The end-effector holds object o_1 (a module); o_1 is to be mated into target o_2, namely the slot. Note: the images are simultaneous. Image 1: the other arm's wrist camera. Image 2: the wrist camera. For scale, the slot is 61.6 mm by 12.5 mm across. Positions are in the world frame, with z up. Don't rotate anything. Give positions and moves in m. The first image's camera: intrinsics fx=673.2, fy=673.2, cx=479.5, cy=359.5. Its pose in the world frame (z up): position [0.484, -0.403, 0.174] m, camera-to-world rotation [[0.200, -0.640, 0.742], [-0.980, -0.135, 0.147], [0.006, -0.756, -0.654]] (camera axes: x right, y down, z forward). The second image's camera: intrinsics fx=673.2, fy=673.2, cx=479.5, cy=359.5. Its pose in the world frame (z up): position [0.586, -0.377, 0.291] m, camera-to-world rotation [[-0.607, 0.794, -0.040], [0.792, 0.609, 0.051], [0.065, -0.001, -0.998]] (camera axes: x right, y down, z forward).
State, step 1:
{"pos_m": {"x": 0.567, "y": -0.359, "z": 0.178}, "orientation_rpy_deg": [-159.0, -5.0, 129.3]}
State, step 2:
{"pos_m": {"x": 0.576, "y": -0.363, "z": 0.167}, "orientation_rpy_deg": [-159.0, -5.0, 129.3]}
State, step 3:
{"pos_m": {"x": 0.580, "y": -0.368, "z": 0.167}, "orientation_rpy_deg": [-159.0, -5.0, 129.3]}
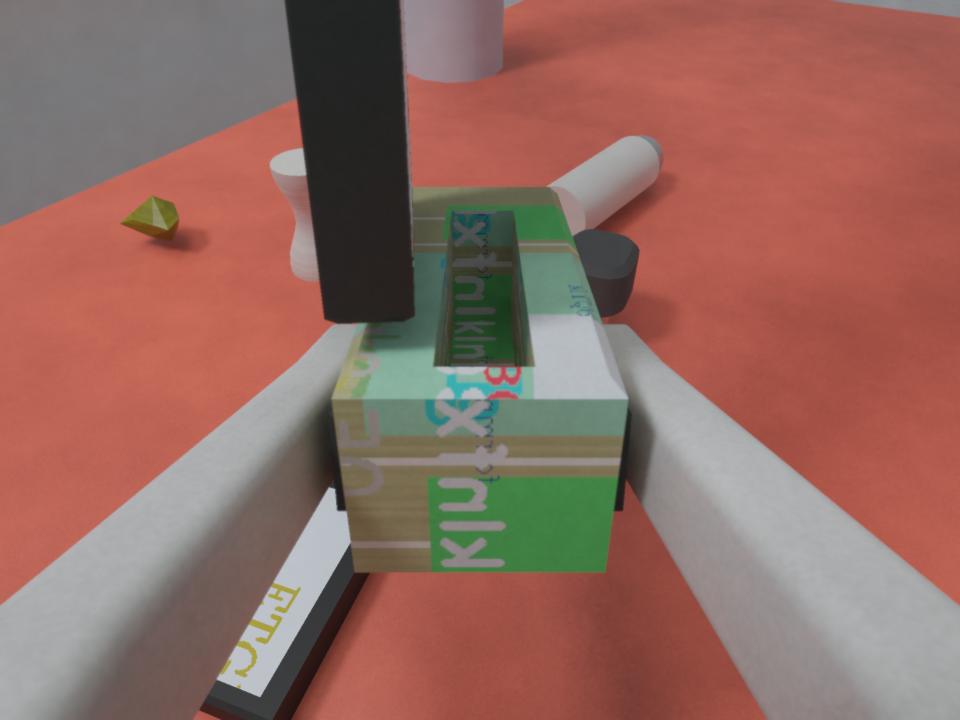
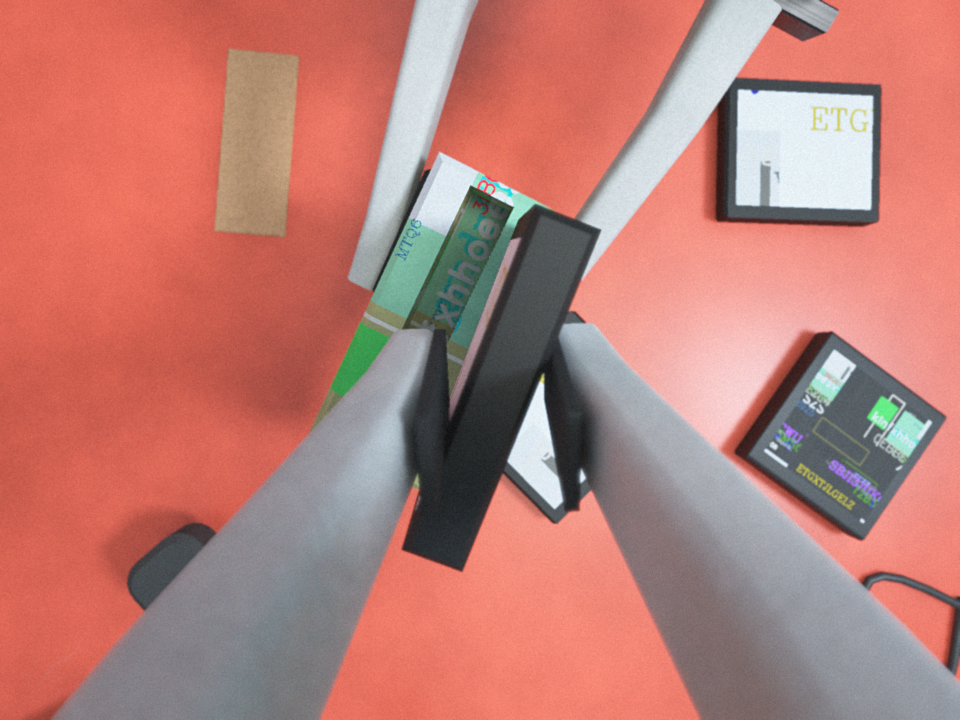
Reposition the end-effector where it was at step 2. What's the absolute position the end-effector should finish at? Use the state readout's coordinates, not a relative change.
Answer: {"x": 0.576, "y": -0.363, "z": 0.167}
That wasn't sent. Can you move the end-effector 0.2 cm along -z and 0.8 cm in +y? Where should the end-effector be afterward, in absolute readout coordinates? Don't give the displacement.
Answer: {"x": 0.580, "y": -0.360, "z": 0.165}
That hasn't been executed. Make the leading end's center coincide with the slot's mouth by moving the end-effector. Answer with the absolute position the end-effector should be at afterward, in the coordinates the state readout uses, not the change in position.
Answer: {"x": 0.581, "y": -0.385, "z": 0.163}
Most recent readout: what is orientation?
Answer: [-159.0, -5.0, 129.3]
